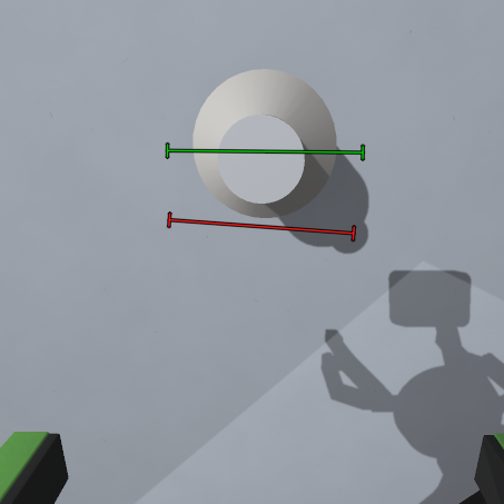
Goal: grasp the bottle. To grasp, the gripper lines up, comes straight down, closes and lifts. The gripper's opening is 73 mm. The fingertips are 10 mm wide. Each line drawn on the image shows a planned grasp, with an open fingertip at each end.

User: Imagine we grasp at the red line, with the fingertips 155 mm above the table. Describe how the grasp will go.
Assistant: The fingers miss it, and close on air.
